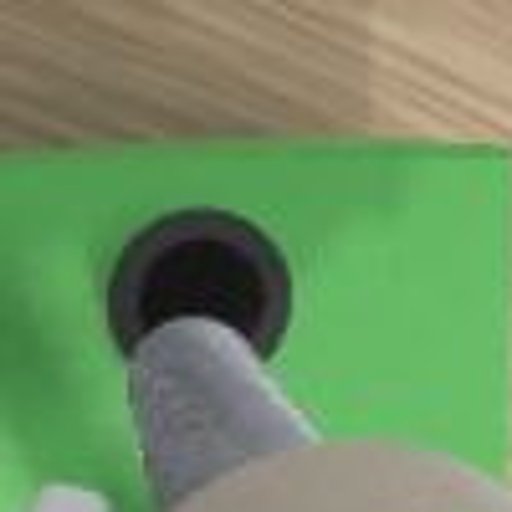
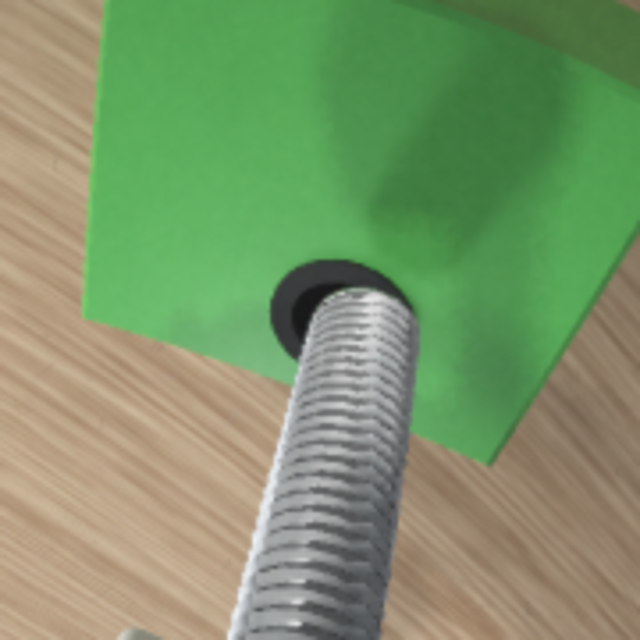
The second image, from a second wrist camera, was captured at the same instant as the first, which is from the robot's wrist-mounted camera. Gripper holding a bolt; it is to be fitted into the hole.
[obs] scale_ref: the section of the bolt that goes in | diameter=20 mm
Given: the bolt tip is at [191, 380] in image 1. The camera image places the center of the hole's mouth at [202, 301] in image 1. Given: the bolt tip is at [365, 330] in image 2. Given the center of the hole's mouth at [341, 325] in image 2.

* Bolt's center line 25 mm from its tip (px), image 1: [214, 425]
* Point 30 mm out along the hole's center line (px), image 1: [252, 334]
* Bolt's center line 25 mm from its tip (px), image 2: [349, 419]
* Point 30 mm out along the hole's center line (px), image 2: [302, 419]
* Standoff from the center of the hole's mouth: 11.8 mm
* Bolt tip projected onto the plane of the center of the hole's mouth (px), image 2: [378, 297]
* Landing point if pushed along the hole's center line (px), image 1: [175, 365]
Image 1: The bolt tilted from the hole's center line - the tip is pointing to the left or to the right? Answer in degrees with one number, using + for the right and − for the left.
6
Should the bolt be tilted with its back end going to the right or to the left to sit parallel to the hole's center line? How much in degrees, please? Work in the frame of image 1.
6 degrees right
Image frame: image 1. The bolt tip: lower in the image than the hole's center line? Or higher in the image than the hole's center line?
Lower
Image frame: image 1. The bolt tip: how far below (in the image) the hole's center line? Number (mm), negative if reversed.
10.0
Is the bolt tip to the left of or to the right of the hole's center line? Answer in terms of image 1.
Left
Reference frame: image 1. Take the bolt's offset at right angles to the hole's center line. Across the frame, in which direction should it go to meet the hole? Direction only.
right
